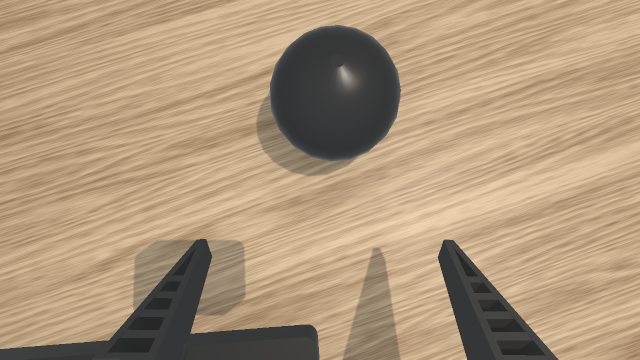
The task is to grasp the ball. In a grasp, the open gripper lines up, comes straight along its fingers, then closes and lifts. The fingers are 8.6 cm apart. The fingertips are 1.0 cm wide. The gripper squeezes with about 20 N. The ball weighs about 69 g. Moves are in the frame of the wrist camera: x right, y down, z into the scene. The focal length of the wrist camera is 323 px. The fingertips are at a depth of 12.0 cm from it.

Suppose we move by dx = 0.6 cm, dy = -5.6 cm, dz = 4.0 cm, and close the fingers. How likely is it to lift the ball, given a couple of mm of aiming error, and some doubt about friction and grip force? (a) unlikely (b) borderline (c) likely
c

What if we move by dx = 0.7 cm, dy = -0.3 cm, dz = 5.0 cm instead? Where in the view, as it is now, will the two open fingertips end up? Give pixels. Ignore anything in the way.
(254, 222) and (418, 222)

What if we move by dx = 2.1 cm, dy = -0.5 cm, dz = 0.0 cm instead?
(265, 235) and (496, 235)

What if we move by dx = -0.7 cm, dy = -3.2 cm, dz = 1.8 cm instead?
(207, 165) and (407, 165)
